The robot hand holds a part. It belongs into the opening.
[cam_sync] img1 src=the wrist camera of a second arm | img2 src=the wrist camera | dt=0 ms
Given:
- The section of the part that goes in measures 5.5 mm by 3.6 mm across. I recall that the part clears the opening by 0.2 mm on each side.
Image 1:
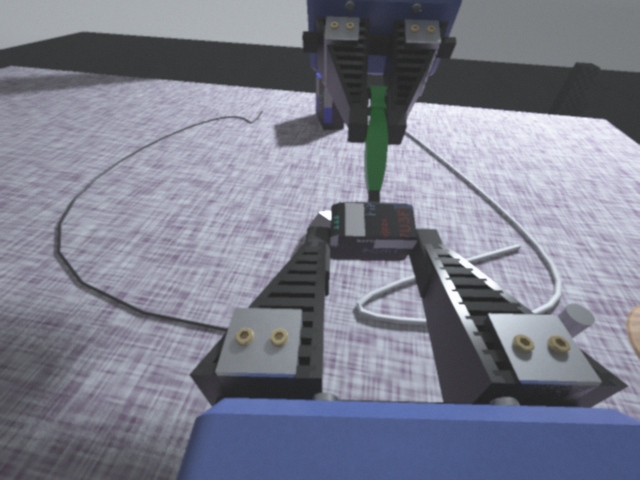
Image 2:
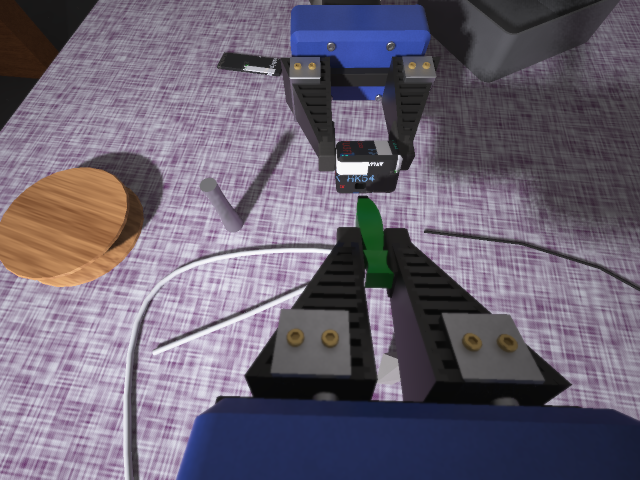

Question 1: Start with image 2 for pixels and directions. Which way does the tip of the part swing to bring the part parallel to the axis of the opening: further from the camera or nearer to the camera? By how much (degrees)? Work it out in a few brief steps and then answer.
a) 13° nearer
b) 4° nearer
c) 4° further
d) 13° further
Tip at [362, 198]
50 mm back along its center line: [375, 260]
If it were straight, that would be at [378, 280]
The difference has a component of 17.2 px nearer to the camera
At about 1.58 px/mm, that's 17.2 / 1.58 = 10.9 mm
Its tail end leans asin(10.9 / 50) = 13° that way, so its tip points further from the camera
So: a
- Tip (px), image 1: [373, 202]
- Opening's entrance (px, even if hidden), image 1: [375, 222]
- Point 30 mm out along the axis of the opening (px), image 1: [371, 168]
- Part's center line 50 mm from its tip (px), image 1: [376, 108]
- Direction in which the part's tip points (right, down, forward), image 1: [-0.07, 0.97, -0.24]
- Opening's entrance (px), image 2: [360, 186]
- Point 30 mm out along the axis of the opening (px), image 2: [367, 225]
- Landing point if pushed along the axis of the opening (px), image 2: [360, 186]
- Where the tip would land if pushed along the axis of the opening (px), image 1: [375, 222]

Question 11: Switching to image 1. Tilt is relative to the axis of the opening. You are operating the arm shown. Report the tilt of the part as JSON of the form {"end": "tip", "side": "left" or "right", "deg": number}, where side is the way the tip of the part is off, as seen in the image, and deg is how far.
{"end": "tip", "side": "left", "deg": 5}

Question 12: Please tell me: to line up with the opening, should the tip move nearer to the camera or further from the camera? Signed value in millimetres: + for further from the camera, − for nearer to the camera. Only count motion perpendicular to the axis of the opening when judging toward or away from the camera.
-0.1
